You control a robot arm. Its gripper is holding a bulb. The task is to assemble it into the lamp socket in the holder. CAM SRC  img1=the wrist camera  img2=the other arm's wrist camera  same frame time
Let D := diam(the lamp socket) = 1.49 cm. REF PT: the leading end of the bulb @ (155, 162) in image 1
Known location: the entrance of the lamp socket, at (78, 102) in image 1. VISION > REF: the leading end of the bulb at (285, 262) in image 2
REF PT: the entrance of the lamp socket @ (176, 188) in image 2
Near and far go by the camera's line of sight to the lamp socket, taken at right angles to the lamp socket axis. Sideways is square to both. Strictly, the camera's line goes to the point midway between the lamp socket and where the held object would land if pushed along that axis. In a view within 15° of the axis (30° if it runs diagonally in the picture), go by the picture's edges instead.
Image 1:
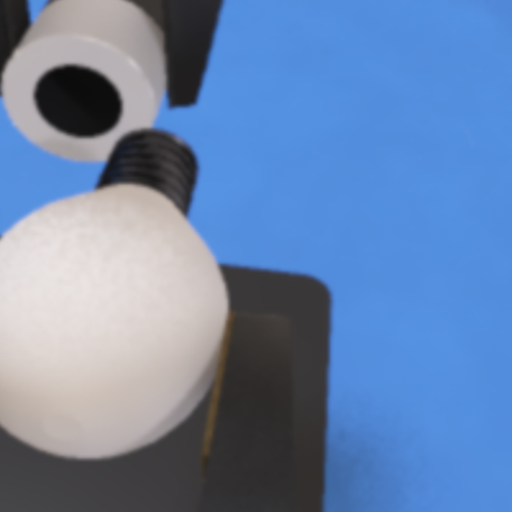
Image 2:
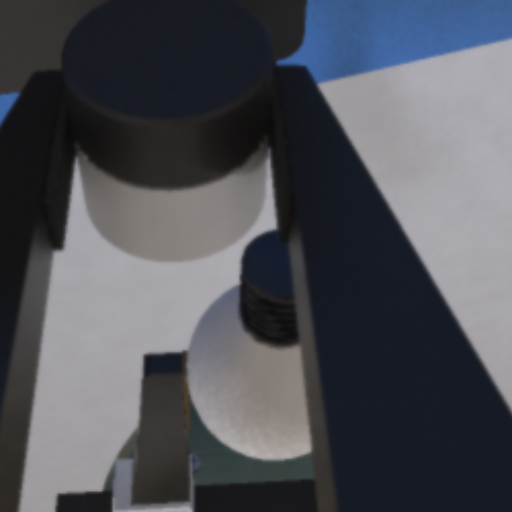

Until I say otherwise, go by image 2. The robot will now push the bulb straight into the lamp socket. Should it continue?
No. Move the bulb 16 mm left. Then slide it straight in.
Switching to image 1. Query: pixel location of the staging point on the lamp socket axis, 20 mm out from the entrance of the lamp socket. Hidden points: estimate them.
(43, 175)
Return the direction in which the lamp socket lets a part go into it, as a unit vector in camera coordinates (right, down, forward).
[0.02, -0.53, 0.85]
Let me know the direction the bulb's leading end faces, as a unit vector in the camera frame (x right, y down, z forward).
[0.04, -0.53, 0.85]
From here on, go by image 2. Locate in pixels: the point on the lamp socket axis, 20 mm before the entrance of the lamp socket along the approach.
(181, 270)
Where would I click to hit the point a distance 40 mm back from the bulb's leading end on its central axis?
(271, 386)
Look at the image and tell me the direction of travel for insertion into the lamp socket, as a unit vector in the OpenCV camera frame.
[0.03, -0.73, -0.68]
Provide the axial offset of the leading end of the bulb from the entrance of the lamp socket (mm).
17 mm
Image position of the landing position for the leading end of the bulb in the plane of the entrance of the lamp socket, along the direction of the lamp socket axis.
(290, 191)
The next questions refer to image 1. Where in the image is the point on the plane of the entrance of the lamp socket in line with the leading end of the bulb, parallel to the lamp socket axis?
(175, 100)
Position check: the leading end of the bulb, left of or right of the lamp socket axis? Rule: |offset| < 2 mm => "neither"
Right
